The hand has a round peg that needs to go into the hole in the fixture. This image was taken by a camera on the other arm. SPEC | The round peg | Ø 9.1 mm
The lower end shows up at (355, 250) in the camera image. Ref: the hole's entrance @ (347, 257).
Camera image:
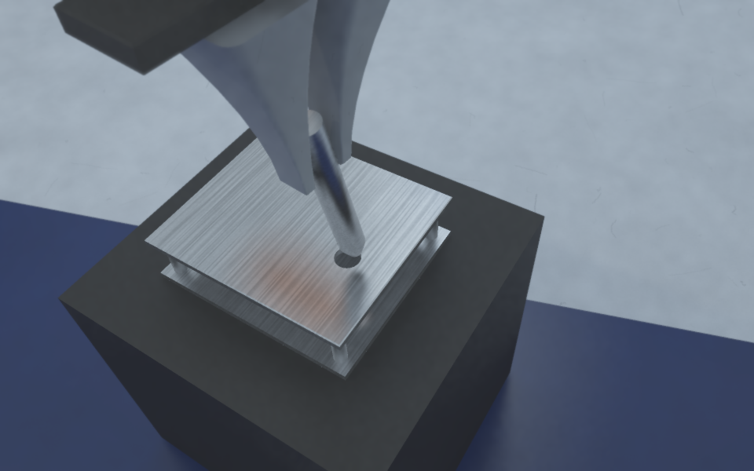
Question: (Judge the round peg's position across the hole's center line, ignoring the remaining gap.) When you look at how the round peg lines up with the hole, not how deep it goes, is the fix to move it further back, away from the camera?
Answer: Yes
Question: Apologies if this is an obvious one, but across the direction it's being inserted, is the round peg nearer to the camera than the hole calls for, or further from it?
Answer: nearer
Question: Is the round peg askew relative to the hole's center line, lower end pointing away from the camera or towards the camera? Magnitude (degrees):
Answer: 7° away
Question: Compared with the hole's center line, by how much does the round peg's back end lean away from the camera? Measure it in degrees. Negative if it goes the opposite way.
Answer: -7
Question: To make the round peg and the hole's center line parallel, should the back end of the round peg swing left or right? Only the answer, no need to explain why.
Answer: Right
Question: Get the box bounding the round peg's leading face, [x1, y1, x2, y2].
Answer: [347, 243, 362, 256]
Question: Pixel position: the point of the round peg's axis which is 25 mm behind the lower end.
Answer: (338, 208)
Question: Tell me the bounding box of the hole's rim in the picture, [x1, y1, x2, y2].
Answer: [333, 246, 361, 268]
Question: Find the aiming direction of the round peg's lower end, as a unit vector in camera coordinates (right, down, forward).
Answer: [0.17, 0.52, 0.84]
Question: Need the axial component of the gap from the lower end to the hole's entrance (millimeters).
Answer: 7
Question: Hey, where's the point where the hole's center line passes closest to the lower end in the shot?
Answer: (345, 244)
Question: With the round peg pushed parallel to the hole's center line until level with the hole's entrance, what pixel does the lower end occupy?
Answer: (356, 263)
